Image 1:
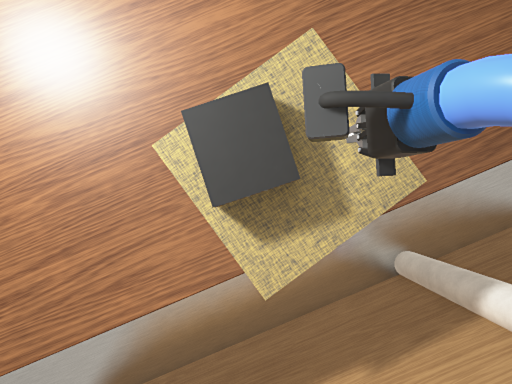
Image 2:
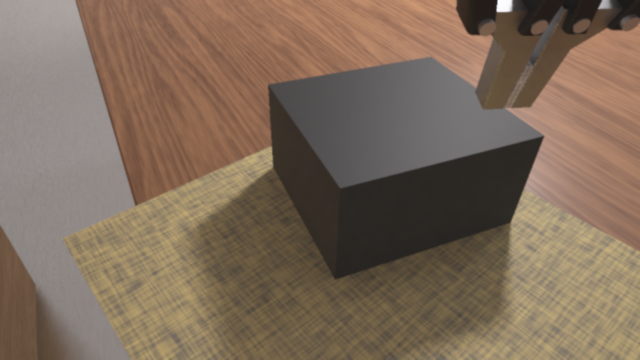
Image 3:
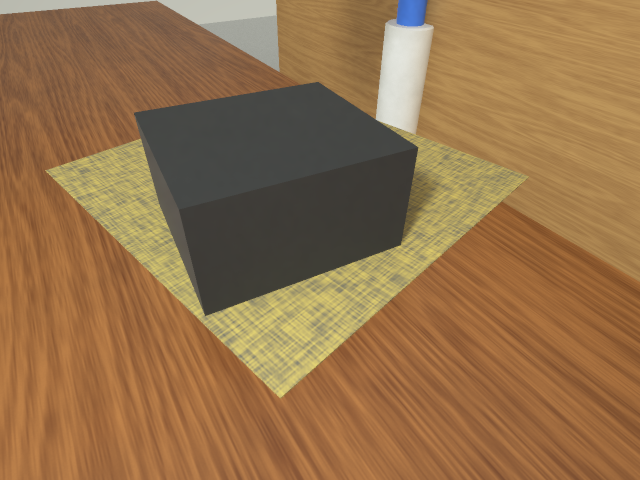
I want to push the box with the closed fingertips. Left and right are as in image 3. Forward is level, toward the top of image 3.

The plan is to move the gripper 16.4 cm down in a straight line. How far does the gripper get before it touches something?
About 15.8 cm
